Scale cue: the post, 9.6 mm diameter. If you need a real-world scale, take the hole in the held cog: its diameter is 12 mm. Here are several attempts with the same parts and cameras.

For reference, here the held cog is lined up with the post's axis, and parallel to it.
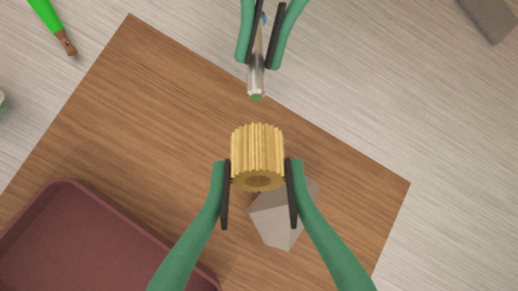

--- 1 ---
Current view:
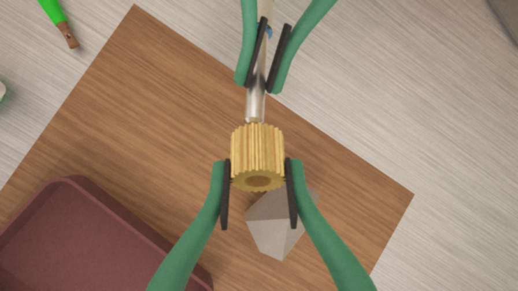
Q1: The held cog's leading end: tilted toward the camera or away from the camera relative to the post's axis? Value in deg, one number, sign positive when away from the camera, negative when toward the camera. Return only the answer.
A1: 5

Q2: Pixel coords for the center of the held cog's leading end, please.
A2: (257, 137)

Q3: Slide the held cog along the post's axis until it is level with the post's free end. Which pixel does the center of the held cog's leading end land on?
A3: (257, 122)
